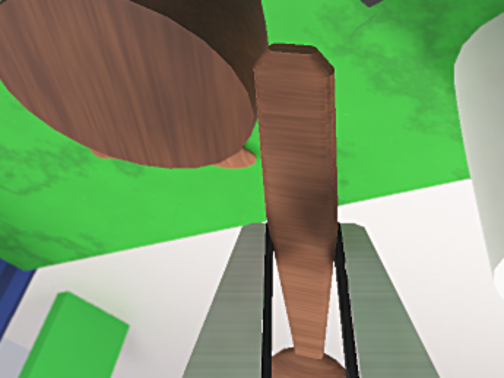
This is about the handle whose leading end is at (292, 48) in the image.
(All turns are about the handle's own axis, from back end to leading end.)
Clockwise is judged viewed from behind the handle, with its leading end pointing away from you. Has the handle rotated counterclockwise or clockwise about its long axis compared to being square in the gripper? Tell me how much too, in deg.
14.7° counterclockwise
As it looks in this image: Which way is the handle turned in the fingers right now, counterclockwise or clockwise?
Clockwise
